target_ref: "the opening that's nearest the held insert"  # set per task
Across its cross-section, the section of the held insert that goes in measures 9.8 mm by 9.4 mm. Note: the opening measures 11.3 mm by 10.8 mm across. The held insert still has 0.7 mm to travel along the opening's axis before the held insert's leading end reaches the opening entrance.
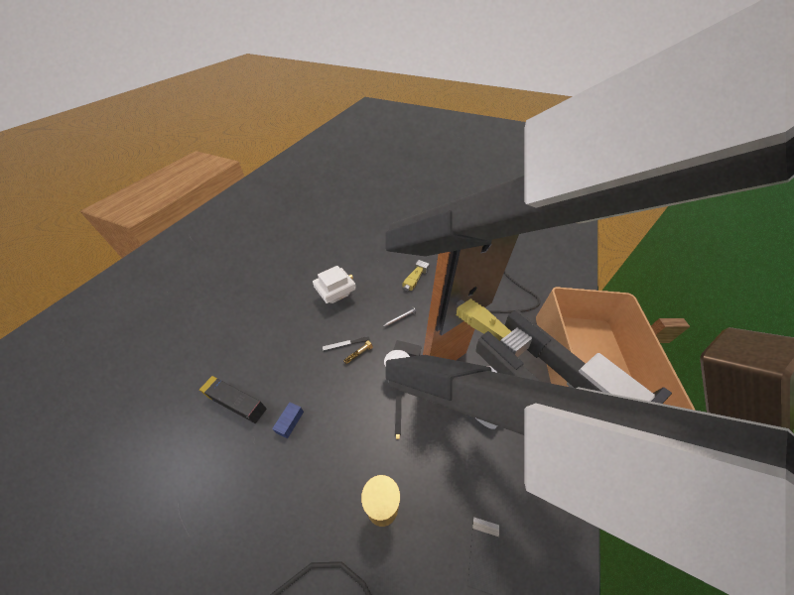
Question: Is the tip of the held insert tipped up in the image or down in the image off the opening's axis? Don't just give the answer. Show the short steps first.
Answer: Tip at (459, 303)
50 mm back along its center line: (502, 334)
If it were straight, that would be at (499, 339)
The difference has a component of 5.7 px up in the image
At about 1.18 px/mm, that's 5.7 / 1.18 = 4.8 mm
Its back end leans asin(4.8 / 50) = 6° that way, so its tip points down in the image
So: Down
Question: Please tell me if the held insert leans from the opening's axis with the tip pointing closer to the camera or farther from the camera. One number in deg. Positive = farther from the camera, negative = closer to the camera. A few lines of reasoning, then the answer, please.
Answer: If it were straight, the held insert would be seen about 67° from end-on
It's seen about 62° from end-on
Its back end leans 67 - 62 = 5° closer to the camera, so its tip points farther from the camera
So: +5
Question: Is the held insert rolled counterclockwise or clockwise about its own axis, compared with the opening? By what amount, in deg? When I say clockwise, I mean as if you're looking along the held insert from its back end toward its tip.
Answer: Can't tell exactly from this view: somewhere between 28° clockwise and 17° counterclockwise. A closer look or another angle would help.
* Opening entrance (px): (472, 291)
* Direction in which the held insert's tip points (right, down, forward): [-0.60, -0.53, 0.60]
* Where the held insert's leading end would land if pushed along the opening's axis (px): (458, 303)
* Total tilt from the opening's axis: 8°
